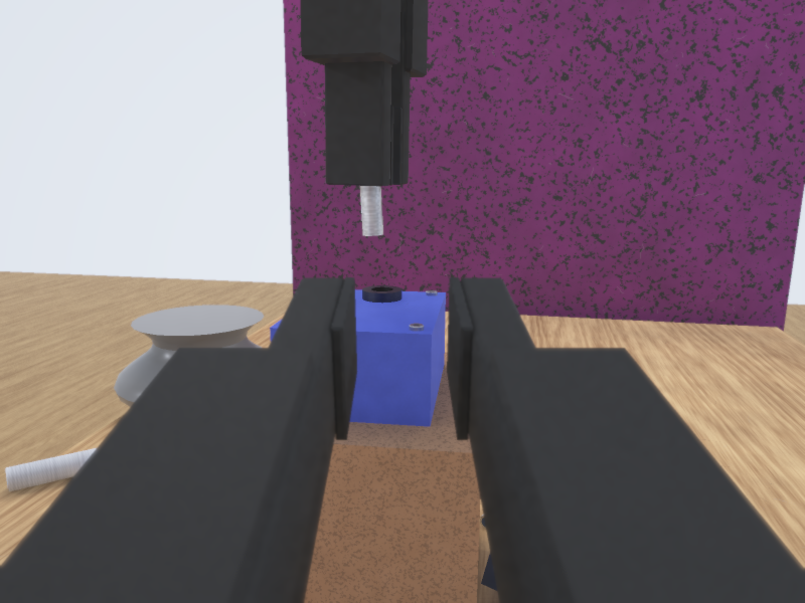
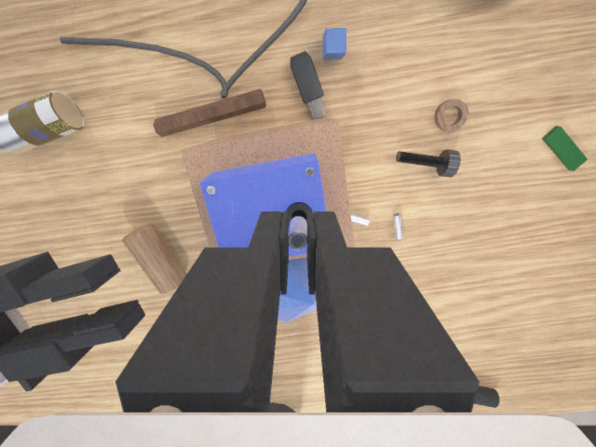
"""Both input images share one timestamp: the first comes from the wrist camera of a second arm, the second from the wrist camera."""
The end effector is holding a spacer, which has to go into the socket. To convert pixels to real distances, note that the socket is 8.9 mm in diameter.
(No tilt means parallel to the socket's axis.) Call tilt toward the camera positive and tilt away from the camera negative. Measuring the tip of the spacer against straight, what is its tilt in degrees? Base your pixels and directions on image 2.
-3°

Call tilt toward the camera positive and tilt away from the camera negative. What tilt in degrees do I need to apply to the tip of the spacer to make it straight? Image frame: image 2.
+3°

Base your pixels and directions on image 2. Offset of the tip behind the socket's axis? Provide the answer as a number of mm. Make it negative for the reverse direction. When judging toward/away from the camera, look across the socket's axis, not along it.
-3.6

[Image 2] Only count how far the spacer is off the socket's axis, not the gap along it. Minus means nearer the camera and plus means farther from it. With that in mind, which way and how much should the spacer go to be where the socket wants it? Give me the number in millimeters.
+3.6 mm
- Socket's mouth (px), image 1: [382, 289]
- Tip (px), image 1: [373, 234]
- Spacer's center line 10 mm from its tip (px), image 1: [371, 209]
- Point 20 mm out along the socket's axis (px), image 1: [382, 239]
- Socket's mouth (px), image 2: [299, 217]
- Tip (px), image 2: [298, 224]
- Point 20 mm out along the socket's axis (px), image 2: [299, 229]
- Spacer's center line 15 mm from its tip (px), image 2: [298, 233]
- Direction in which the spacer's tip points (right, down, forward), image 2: [0.01, -0.28, 0.96]
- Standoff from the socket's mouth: 21.9 mm
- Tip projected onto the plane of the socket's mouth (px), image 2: [298, 211]
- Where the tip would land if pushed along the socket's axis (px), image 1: [373, 288]

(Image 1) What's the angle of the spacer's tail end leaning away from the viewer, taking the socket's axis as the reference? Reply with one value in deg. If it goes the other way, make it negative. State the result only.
0
